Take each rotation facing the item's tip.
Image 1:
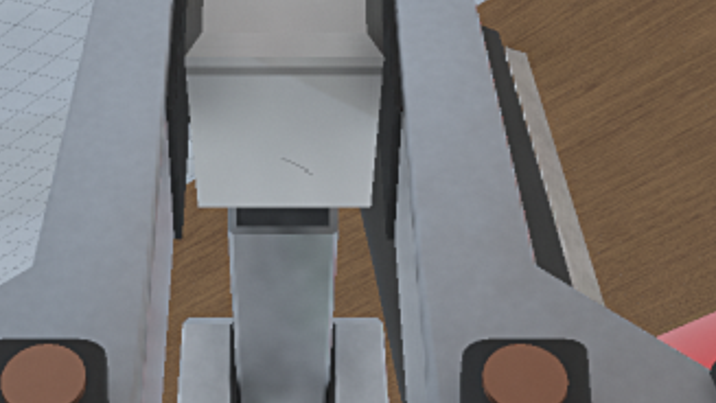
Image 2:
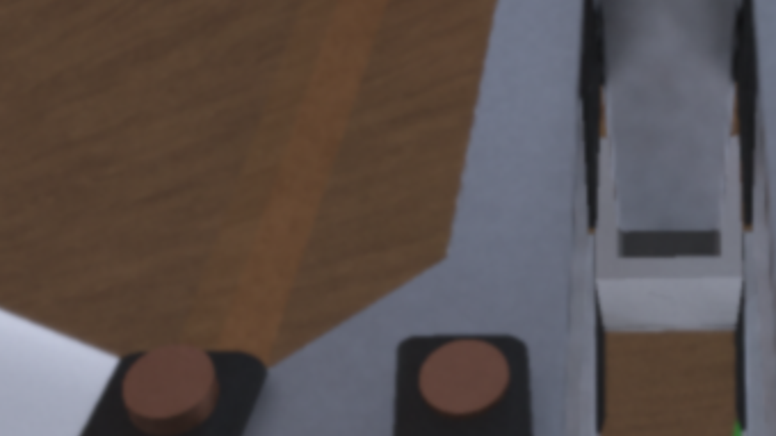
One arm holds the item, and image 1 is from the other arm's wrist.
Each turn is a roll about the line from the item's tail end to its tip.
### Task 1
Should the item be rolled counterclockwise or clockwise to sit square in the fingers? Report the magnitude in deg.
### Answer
0.0°
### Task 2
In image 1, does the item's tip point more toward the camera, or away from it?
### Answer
Toward
